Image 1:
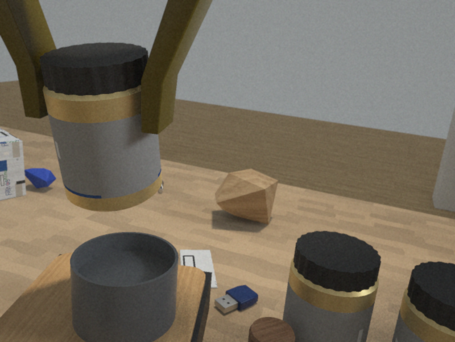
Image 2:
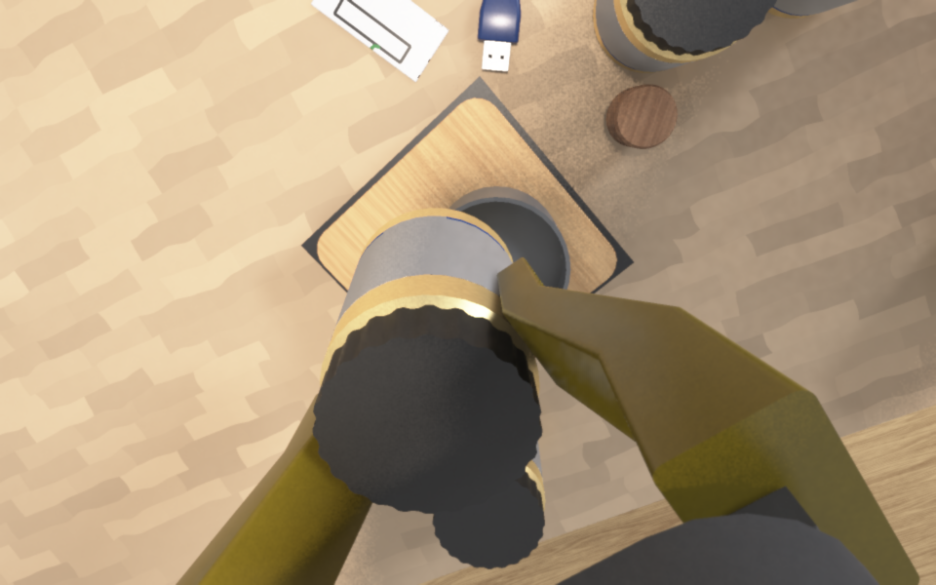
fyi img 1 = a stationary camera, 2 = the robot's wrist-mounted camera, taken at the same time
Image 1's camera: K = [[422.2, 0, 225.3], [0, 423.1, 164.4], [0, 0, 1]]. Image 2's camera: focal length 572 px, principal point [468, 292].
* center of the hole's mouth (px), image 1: [125, 256]
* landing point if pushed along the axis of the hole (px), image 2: [445, 258]
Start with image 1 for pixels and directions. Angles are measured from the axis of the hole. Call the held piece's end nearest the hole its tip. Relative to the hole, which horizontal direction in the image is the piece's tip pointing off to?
Right
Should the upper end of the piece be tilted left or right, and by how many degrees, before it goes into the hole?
Right, 7 degrees
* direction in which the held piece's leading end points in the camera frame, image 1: [0.01, 0.88, 0.47]
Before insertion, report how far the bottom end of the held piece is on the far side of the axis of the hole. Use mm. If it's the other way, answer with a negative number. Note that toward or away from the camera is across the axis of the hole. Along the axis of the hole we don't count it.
18.9
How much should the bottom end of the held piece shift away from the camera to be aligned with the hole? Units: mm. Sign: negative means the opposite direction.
-18.9
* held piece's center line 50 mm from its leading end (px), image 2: [431, 371]
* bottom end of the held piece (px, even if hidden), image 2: [436, 281]
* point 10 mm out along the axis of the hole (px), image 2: [496, 278]
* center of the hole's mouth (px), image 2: [496, 271]
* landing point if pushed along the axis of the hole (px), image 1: [115, 239]
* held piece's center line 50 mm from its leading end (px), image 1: [102, 99]
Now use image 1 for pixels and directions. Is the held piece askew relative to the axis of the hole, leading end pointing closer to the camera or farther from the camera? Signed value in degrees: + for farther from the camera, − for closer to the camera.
9
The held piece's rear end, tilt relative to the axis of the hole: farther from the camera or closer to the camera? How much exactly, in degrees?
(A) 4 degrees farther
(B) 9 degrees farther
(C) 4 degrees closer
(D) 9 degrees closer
D
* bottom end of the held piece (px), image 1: [115, 187]
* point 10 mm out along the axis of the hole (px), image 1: [125, 239]
